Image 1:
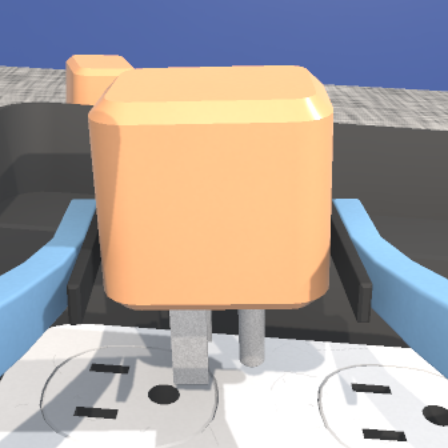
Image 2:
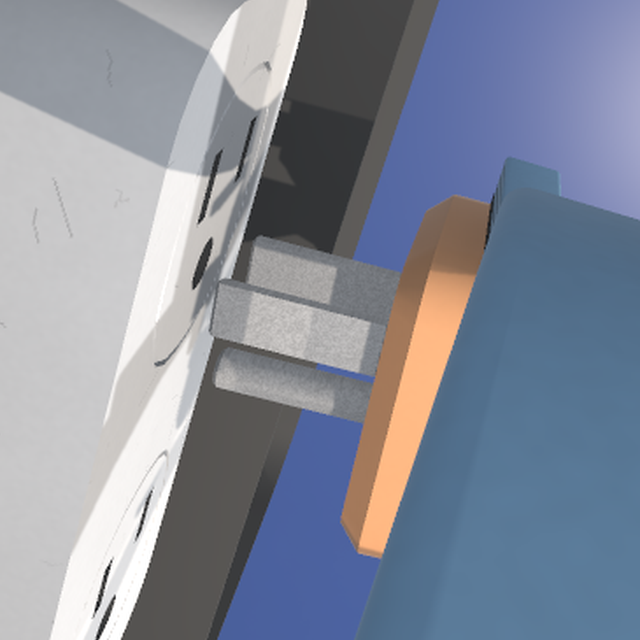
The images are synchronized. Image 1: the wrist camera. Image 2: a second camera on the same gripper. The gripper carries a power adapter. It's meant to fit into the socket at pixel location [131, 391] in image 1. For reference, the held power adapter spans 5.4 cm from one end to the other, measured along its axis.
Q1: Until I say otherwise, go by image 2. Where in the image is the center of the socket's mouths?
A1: [216, 213]

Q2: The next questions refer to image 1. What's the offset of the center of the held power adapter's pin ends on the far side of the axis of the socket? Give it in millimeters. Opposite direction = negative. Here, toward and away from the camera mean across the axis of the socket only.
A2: 6.4

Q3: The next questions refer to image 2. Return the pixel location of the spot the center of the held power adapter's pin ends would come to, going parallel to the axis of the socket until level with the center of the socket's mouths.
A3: [201, 314]

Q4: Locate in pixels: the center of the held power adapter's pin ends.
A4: [226, 322]

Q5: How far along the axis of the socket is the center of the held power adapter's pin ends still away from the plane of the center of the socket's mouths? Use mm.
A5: 2.8 mm

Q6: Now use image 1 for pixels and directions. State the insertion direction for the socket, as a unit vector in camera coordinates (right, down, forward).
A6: [-0.07, 0.96, 0.28]

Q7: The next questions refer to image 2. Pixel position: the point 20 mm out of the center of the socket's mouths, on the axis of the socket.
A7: [406, 276]

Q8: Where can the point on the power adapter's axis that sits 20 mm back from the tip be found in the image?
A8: [398, 365]

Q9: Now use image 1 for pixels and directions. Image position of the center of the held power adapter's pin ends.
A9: [221, 361]

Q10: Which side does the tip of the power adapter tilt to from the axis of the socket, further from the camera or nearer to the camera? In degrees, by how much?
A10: Further, 2°

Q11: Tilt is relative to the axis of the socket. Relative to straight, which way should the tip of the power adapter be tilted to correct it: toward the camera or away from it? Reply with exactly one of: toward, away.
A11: toward

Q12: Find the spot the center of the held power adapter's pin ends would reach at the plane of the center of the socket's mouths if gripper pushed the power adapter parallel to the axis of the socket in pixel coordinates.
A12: [220, 374]

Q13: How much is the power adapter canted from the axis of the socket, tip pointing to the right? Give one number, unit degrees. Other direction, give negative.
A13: 6

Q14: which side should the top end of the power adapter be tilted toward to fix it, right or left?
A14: right

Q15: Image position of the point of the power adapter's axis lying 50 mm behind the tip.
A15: [212, 106]
